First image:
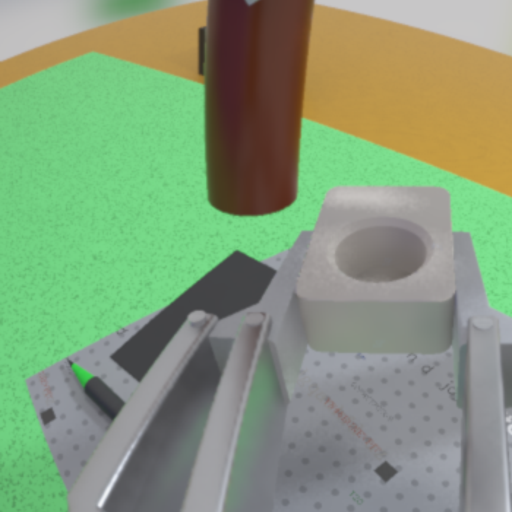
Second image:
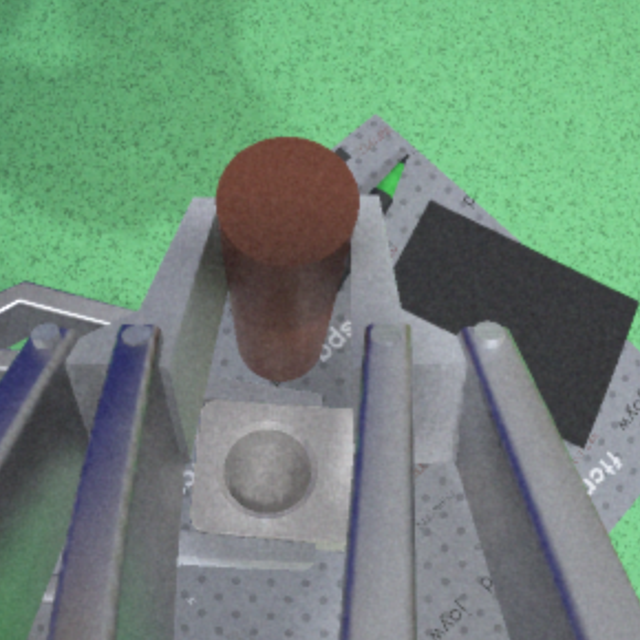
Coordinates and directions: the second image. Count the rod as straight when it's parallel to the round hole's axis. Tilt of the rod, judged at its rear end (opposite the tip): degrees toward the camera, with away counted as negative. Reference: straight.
10°
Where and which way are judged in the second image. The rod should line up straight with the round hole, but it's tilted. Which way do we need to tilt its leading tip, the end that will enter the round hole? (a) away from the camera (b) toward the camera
b
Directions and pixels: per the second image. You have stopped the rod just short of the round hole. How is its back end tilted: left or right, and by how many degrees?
Right, 2°
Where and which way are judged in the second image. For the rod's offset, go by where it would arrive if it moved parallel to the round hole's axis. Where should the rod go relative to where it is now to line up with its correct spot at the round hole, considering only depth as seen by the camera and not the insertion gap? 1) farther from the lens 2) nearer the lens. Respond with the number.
2
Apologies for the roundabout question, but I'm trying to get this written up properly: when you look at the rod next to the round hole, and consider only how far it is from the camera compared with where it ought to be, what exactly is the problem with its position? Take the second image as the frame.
It's too far from the camera
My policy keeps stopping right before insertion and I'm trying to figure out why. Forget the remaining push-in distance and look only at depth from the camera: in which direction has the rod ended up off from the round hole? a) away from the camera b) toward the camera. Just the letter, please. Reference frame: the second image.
a
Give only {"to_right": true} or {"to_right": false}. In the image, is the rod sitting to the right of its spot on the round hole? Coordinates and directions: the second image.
{"to_right": true}
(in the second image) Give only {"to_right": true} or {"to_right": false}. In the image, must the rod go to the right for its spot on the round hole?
{"to_right": false}
